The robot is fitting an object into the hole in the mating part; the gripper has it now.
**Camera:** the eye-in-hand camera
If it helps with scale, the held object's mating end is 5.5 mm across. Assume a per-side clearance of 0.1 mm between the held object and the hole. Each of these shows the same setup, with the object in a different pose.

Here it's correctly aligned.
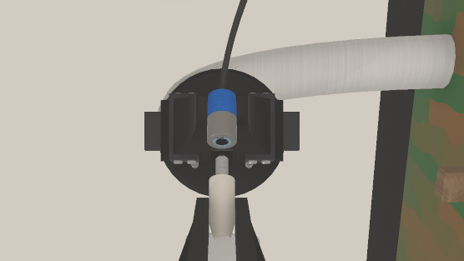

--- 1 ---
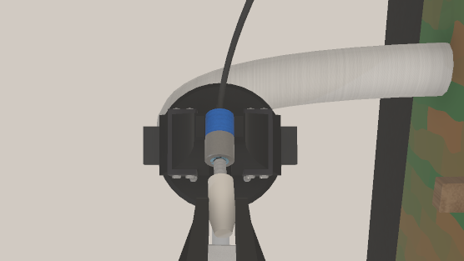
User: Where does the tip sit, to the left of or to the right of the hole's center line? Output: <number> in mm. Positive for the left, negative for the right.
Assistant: 0.0
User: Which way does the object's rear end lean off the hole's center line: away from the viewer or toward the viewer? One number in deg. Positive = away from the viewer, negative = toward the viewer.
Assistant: -10
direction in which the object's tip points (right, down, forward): [-0.04, -0.82, 0.57]

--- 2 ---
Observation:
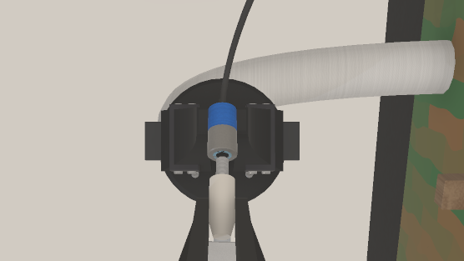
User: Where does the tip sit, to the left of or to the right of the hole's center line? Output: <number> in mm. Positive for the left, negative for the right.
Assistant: 0.0
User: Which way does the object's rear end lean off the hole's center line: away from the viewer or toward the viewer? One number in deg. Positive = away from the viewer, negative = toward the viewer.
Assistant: -3
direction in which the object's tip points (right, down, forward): [0.01, -0.89, 0.46]

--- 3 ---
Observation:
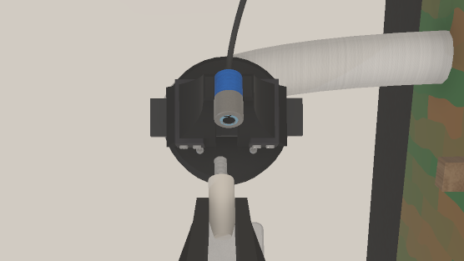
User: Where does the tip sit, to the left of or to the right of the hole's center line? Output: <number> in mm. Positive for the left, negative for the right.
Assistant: 4.0
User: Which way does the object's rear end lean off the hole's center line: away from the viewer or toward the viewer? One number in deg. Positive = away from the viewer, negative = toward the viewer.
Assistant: -2
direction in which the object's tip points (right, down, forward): [-0.03, -0.89, 0.46]

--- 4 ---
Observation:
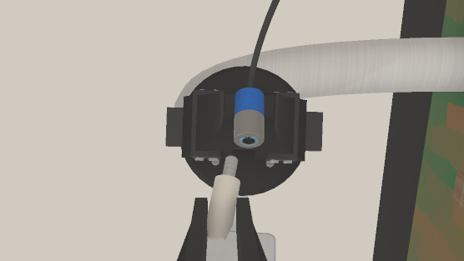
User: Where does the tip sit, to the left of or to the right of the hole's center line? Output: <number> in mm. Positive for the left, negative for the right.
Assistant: 7.1
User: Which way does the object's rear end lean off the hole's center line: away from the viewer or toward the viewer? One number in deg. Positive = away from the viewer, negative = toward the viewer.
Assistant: 2
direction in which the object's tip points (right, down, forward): [0.18, -0.91, 0.36]

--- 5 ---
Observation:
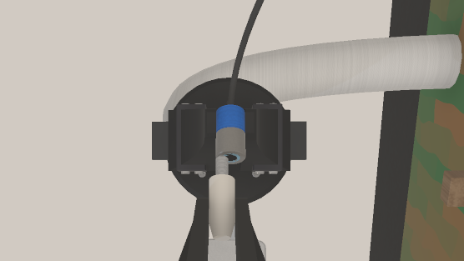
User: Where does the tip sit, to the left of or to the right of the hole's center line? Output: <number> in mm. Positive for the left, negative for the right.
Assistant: 3.9
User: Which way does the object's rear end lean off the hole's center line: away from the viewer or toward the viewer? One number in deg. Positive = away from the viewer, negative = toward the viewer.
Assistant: -1
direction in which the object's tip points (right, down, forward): [0.00, -0.91, 0.41]
